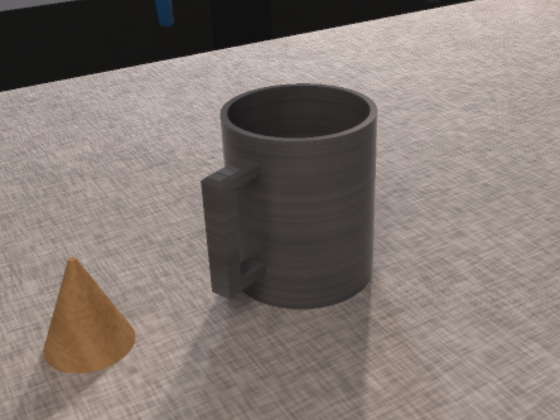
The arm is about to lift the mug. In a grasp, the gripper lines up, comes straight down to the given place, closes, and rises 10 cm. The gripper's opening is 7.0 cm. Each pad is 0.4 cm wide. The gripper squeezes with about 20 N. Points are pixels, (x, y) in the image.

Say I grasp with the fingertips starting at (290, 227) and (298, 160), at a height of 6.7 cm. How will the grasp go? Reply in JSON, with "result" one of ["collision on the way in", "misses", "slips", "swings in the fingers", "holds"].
{"result": "holds"}
